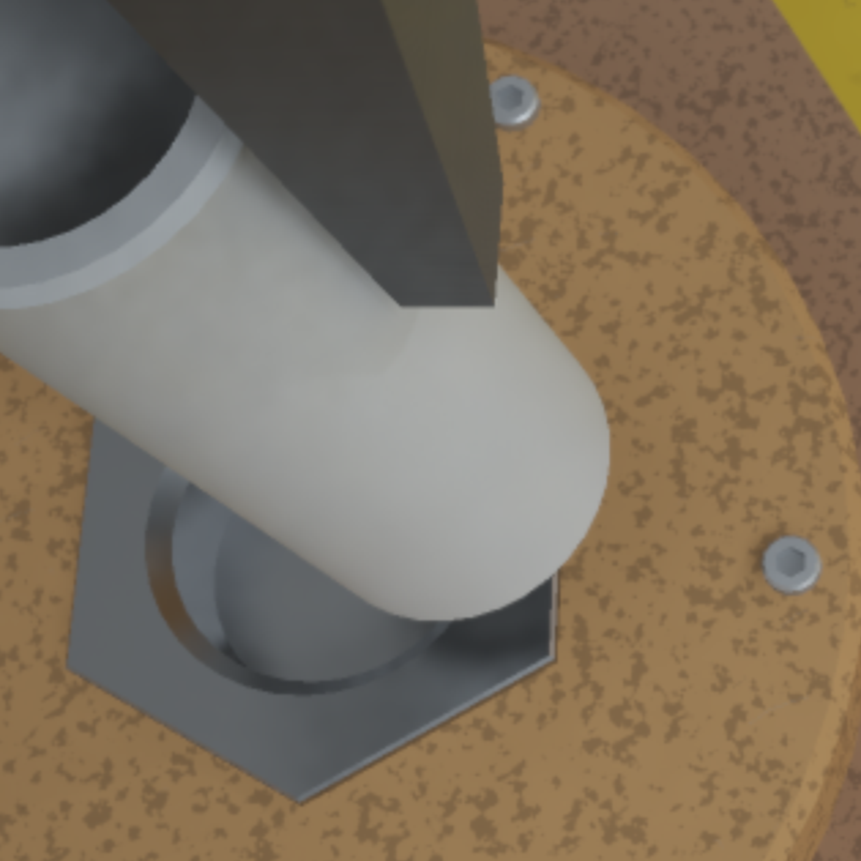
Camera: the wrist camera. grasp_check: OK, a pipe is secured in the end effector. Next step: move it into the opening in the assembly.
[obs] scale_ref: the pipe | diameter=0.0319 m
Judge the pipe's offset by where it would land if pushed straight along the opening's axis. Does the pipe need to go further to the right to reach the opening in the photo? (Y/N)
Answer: N
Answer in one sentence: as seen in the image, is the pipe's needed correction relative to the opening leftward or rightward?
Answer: Its needed correction is leftward.
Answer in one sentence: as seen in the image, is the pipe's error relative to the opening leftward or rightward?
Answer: Its error is rightward.
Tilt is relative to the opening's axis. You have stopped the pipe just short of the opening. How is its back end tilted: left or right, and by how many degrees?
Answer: Left, 8°
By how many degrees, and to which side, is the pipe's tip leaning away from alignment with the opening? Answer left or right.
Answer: 8 degrees, right
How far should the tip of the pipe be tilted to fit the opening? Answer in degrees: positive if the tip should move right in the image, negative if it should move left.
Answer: -8°
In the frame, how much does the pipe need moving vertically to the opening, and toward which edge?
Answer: 2.6 mm, toward the bottom edge
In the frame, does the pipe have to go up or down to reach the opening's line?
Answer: It has to go down in the frame.
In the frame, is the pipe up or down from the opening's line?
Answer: It's up from the line in the frame.
